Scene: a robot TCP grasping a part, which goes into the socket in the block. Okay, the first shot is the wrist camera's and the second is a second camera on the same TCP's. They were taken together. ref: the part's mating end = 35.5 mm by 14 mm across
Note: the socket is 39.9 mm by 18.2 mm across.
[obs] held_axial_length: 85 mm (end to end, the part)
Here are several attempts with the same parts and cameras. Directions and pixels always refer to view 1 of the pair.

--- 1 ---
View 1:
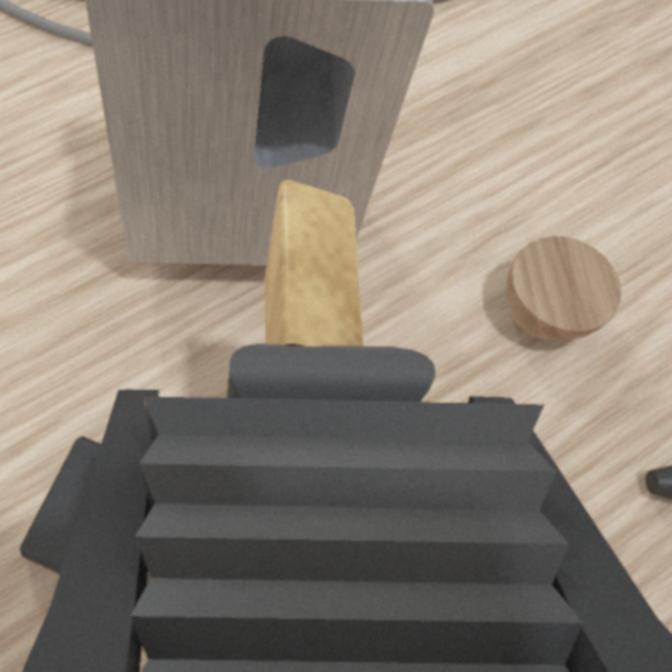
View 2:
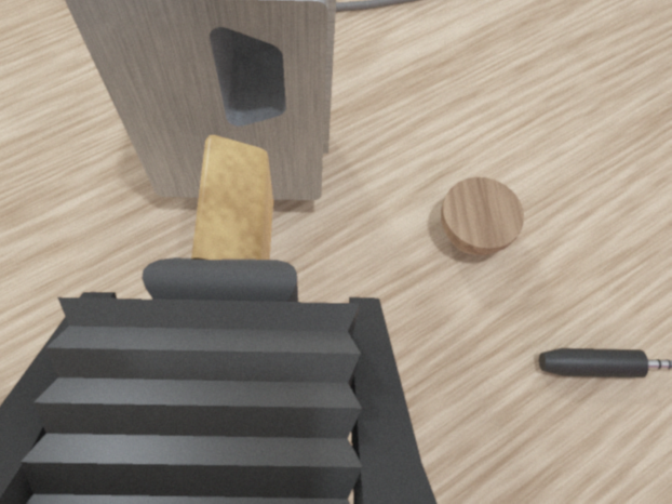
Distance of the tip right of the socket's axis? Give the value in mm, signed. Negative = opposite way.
0.0
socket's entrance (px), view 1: (302, 110)

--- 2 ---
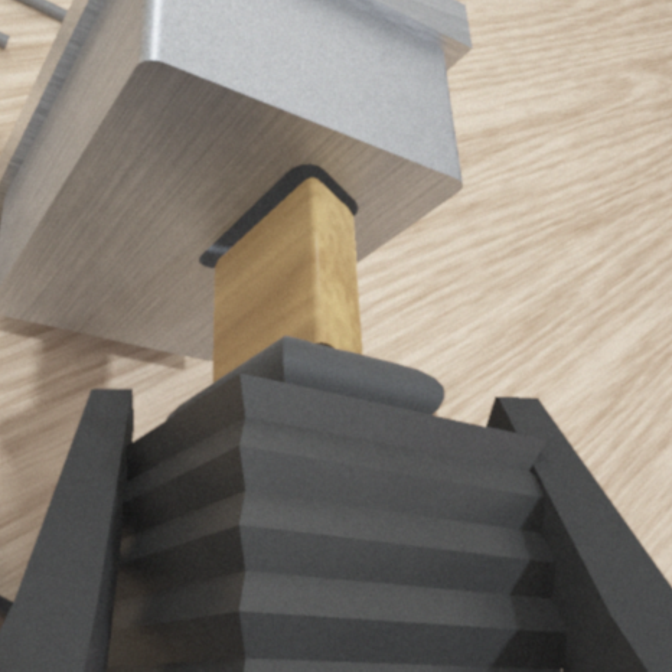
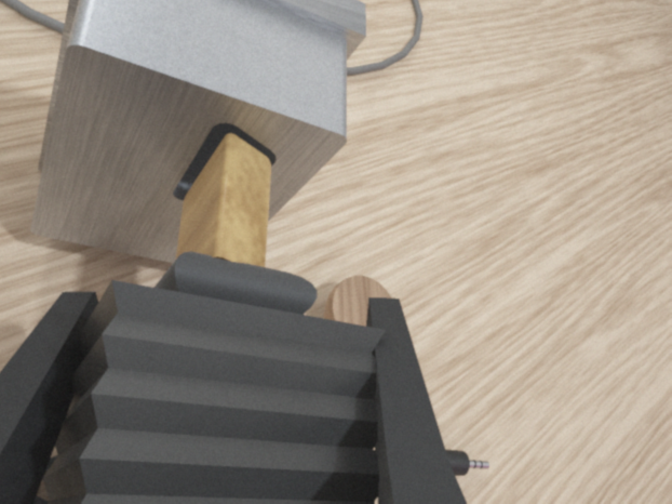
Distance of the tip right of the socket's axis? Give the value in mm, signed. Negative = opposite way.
1.1
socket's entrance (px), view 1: (281, 230)

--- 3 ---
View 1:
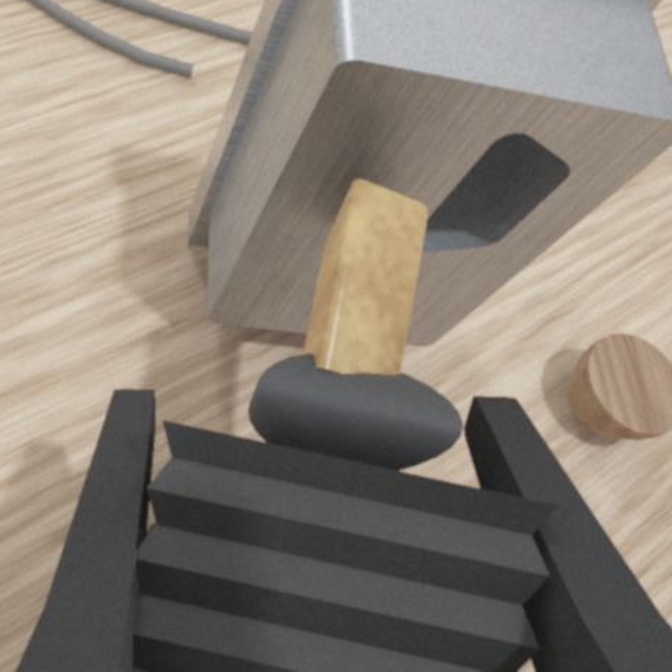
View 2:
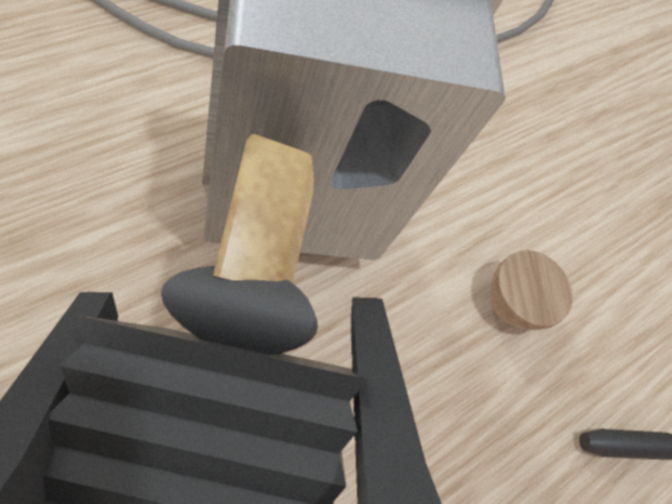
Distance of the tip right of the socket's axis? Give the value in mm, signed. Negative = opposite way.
-20.4
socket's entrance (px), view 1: (489, 204)

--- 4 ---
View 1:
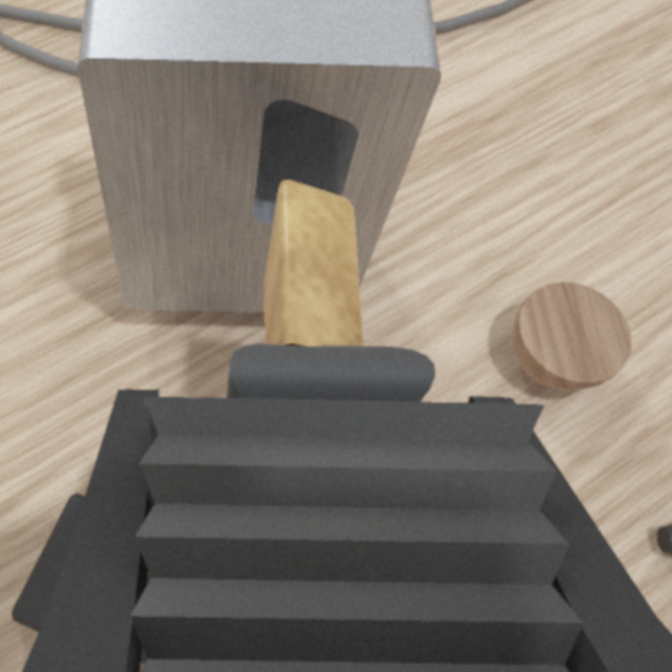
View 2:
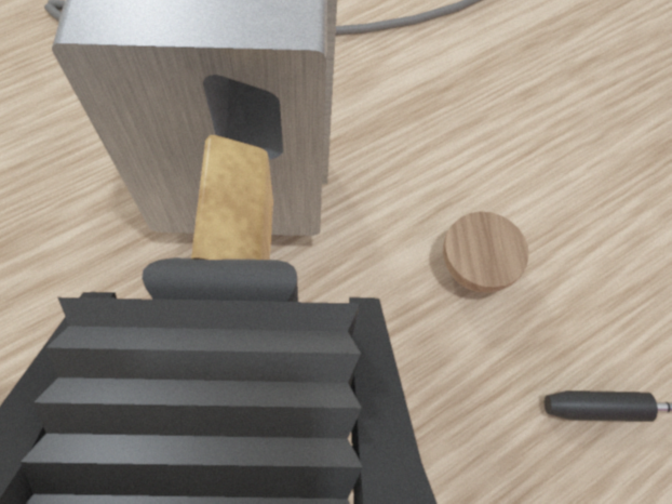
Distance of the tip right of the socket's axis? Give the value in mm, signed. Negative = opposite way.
0.2
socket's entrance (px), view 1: (303, 169)
